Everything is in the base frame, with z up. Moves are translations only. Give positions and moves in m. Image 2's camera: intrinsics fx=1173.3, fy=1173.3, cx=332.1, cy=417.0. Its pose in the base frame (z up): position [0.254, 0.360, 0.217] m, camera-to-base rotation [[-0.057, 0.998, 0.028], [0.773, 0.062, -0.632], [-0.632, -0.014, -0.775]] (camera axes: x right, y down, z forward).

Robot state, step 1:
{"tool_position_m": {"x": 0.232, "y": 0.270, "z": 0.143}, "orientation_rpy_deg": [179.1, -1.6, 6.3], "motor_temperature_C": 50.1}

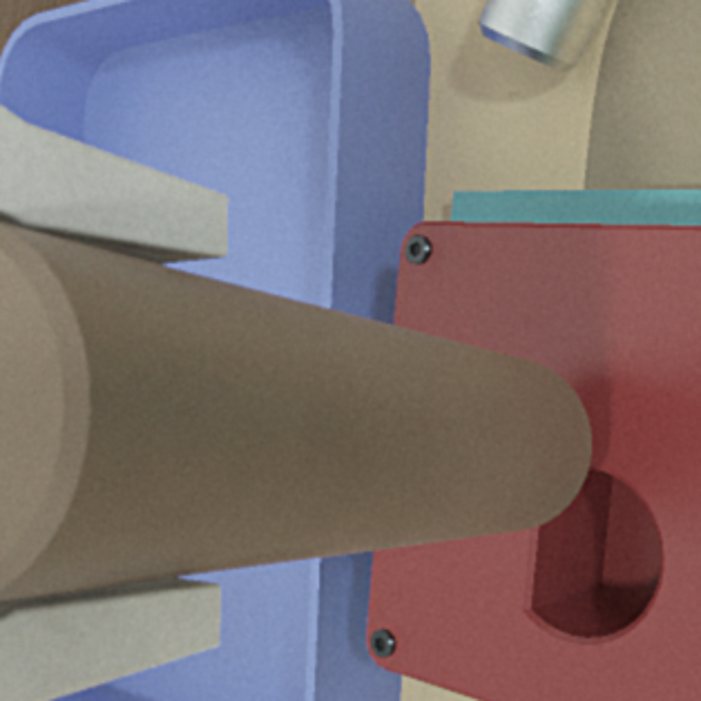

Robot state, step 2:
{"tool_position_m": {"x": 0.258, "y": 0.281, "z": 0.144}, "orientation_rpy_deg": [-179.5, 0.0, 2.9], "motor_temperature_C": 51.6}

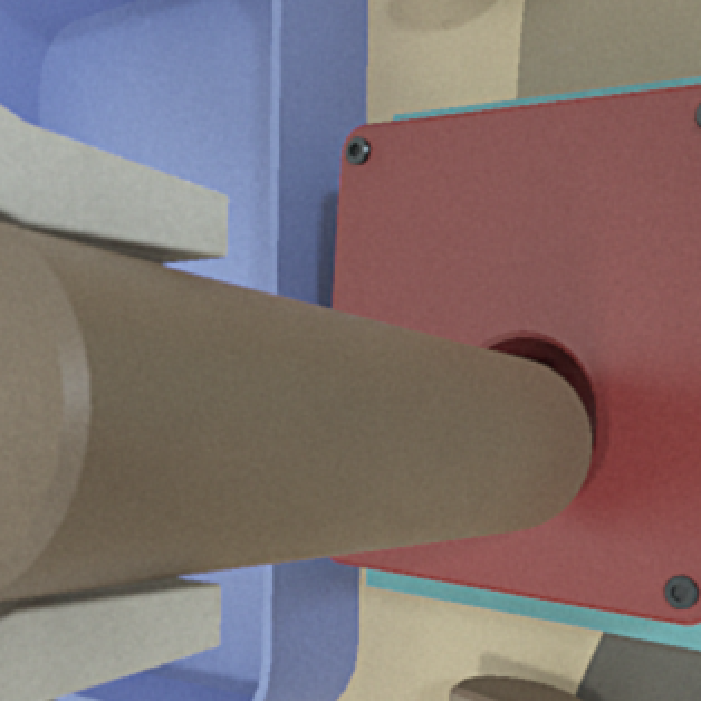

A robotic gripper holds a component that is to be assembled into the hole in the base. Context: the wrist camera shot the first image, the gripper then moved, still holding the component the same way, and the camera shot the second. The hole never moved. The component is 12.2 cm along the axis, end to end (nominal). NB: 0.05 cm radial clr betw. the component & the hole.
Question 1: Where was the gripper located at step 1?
{"x": 0.232, "y": 0.270, "z": 0.143}

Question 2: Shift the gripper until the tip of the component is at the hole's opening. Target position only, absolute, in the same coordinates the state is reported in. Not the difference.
{"x": 0.254, "y": 0.274, "z": 0.130}

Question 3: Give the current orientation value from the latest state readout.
[-179.5, 0.0, 2.9]
